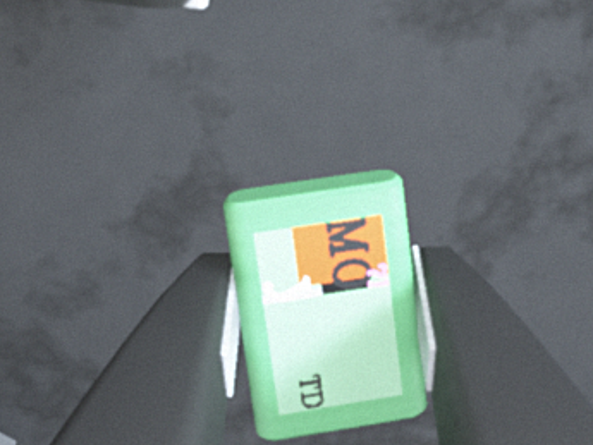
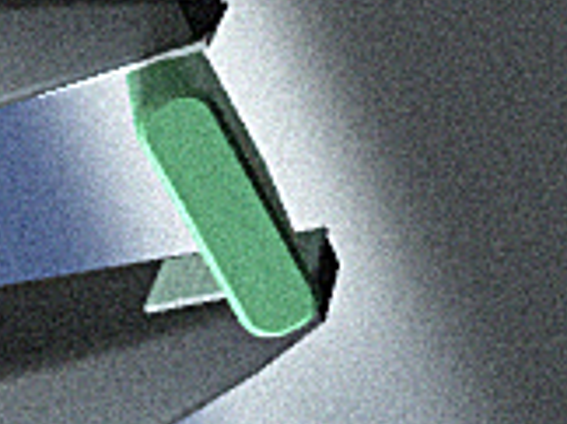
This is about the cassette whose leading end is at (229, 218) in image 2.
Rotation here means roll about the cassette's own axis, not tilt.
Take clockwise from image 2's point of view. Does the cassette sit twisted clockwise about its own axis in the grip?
no
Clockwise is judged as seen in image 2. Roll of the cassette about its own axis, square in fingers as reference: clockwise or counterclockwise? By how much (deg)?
4° counterclockwise
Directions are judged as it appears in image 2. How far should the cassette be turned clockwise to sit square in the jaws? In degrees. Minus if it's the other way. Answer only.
4
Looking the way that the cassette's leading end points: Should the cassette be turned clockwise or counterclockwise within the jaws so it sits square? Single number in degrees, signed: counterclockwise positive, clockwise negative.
4
